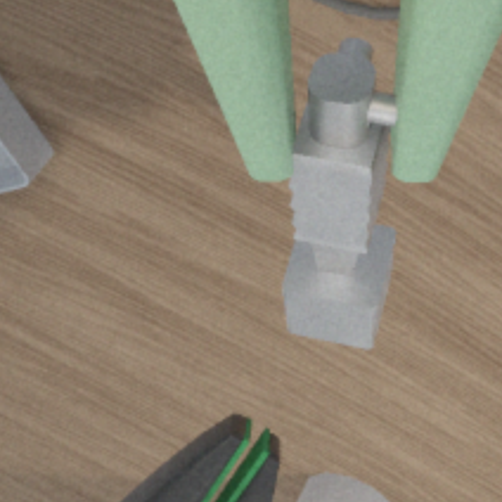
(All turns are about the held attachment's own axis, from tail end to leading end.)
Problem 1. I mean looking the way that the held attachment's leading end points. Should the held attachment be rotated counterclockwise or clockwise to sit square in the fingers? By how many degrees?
13° counterclockwise
